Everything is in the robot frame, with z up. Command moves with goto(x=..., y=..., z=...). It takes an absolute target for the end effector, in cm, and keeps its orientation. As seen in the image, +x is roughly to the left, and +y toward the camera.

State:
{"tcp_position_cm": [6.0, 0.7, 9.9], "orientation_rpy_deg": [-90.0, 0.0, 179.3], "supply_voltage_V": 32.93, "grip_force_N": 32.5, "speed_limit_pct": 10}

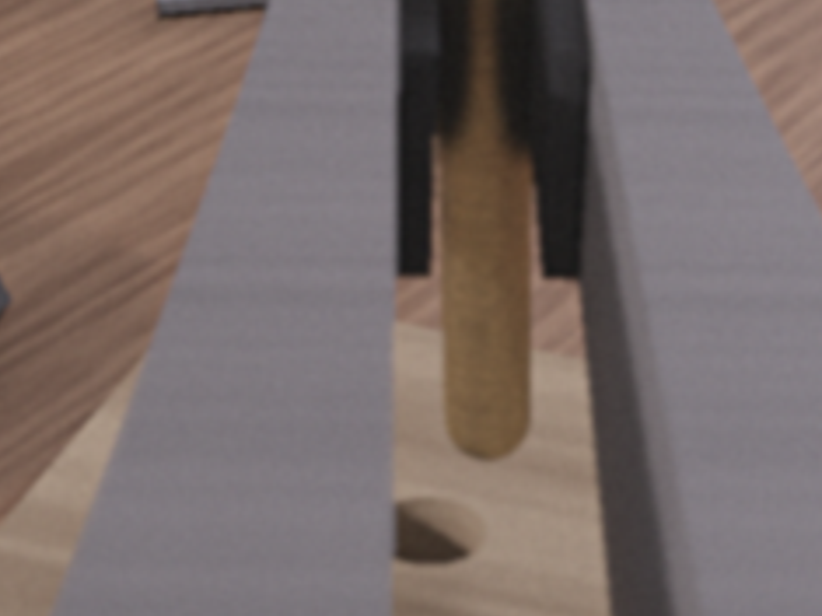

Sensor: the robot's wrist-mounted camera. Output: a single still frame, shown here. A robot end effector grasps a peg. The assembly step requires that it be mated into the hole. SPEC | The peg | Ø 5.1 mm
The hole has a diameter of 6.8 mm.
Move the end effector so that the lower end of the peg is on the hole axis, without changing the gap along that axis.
goto(x=6.3, y=0.9, z=9.9)
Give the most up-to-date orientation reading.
[-90.0, 0.0, 179.3]
